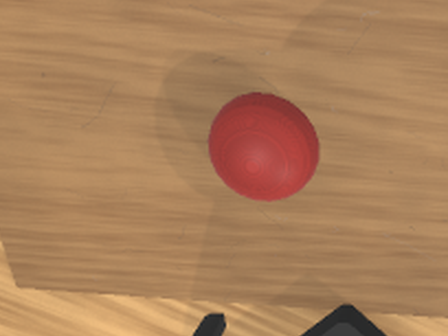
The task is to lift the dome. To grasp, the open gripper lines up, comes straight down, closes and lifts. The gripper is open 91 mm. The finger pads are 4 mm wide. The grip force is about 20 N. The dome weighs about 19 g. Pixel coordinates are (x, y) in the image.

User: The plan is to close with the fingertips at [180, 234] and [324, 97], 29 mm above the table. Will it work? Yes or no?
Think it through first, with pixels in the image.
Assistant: Way in: clear.
Between the pads: nothing. They close 5 mm short of it.
Answer: No
